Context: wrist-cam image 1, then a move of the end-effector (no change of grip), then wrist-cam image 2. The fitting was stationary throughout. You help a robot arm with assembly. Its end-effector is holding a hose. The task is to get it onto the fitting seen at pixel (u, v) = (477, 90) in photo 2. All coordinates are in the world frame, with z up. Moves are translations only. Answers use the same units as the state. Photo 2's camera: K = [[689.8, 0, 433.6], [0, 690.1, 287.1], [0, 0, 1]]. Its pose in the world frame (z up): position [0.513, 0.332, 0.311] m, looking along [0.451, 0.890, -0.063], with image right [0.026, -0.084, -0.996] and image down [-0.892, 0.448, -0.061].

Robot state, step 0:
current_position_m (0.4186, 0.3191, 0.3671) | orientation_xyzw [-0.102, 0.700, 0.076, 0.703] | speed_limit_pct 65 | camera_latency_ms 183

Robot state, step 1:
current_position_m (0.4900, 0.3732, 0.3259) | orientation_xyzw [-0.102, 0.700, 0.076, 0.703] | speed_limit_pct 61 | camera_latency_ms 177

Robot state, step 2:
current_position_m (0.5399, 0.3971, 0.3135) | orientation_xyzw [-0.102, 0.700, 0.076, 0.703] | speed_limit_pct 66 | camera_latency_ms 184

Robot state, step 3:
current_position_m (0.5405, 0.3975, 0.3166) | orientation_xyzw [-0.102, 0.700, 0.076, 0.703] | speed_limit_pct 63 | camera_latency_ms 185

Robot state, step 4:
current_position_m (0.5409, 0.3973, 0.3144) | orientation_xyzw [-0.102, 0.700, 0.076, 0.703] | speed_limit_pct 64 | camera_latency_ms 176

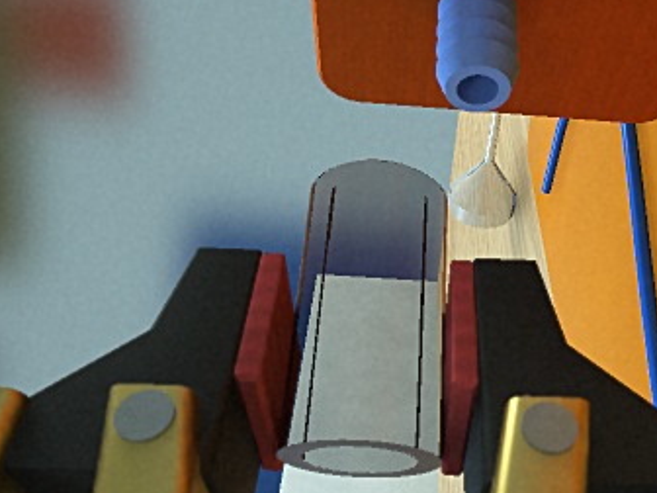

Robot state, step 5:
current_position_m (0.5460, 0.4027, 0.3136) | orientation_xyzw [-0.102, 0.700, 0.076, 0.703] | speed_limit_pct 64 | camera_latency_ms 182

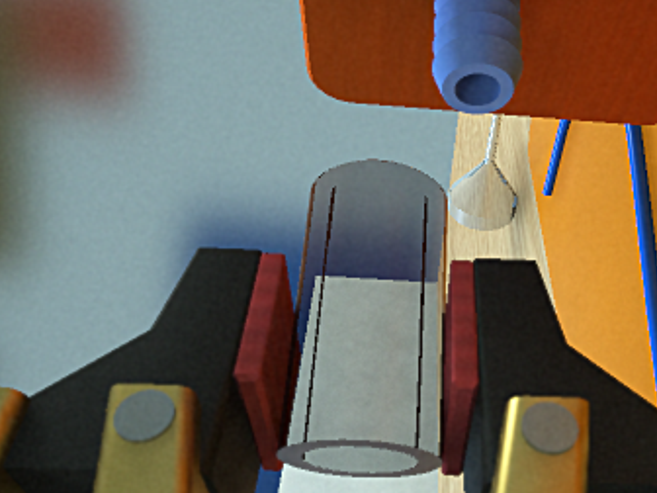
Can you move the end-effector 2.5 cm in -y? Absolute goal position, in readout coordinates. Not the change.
(0.5460, 0.3777, 0.3136)
